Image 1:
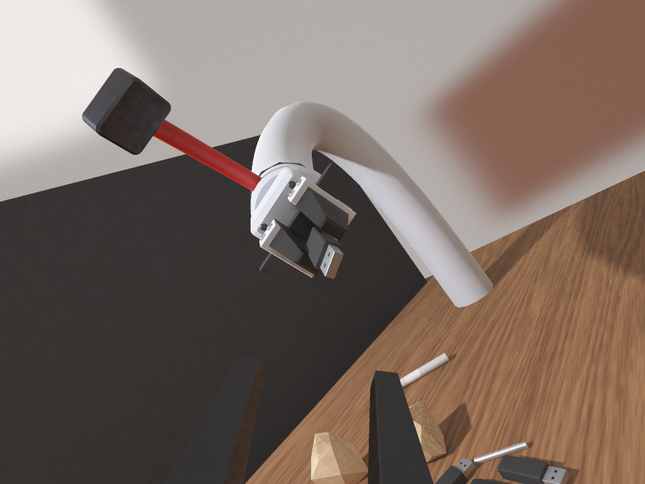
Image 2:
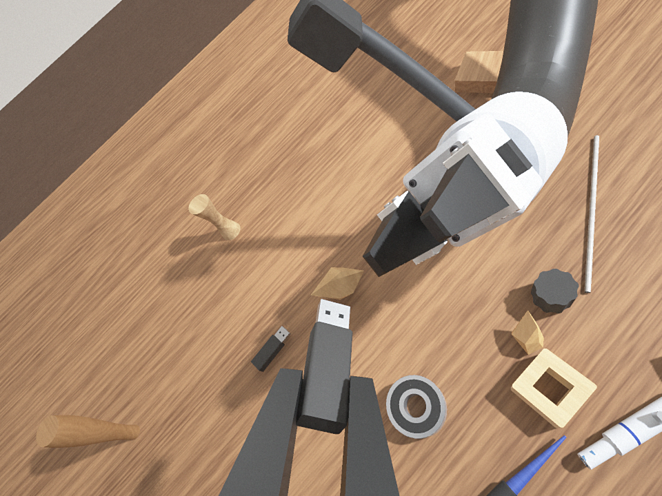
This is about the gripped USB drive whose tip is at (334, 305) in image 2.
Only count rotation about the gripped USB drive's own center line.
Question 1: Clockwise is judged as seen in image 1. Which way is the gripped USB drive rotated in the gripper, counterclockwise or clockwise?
counterclockwise
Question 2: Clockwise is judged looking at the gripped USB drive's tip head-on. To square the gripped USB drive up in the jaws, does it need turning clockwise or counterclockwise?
clockwise
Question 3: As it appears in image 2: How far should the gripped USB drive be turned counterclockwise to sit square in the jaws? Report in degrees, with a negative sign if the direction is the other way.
14.2
